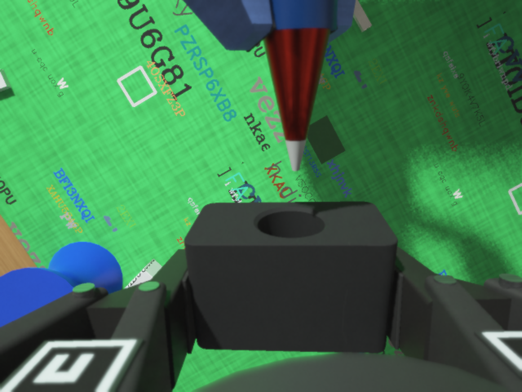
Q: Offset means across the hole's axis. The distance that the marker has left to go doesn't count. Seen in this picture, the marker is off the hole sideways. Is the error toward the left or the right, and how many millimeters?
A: Toward the right, 1.4 mm
